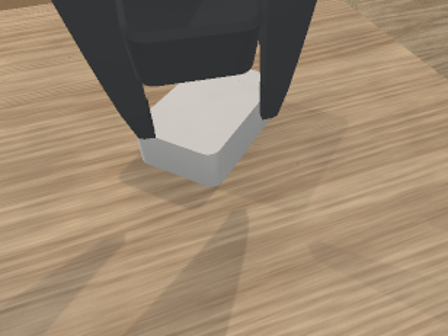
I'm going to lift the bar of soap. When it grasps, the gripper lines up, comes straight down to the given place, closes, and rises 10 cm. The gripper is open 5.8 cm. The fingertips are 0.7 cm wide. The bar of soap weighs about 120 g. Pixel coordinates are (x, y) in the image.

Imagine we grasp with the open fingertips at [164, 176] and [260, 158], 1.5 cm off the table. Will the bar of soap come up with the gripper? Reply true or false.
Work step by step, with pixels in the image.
Way in: clear.
The fingers overlap it by 1.2 cm from their tips.
They only catch its edge, so the first finger pushes it aside.
Answer: false
